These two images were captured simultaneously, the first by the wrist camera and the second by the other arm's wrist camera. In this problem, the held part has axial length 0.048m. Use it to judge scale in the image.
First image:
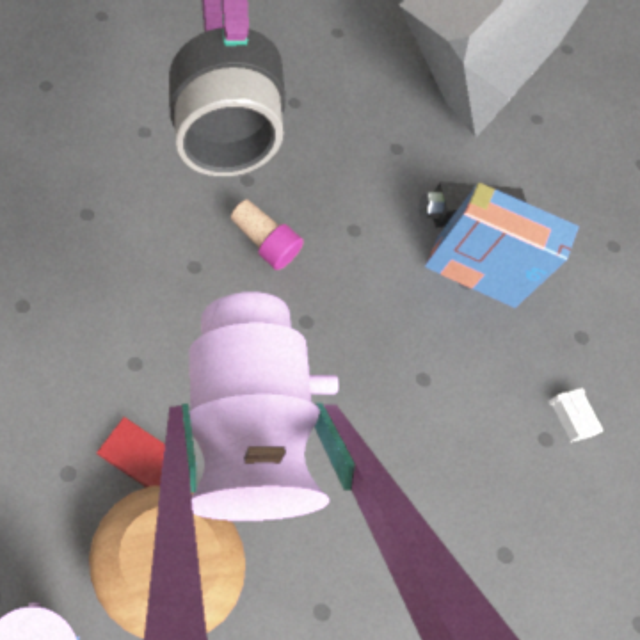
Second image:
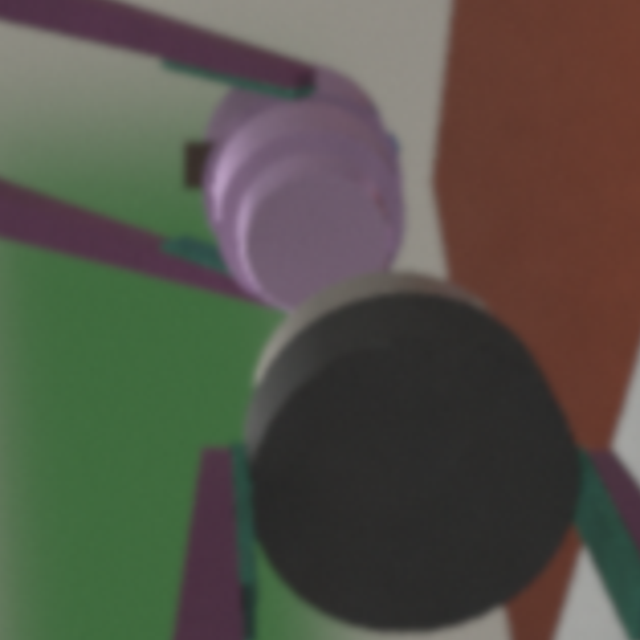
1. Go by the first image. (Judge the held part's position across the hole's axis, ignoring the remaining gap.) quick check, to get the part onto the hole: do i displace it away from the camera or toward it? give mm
away from the camera, 3.4 mm
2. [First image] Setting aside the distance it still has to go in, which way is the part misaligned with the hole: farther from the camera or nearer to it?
Nearer
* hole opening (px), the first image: (229, 141)
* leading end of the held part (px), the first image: (244, 313)
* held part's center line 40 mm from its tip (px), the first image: (254, 470)
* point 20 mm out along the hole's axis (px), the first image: (232, 201)
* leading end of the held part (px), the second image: (316, 245)
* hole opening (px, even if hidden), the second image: (387, 396)
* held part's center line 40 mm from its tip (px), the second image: (298, 168)
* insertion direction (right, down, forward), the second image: [0.02, 0.44, -0.90]
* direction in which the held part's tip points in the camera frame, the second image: [0.02, 0.44, -0.90]
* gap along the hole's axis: 5.58 cm
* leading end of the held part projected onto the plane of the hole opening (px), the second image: (354, 402)
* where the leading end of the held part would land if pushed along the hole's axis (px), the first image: (233, 132)
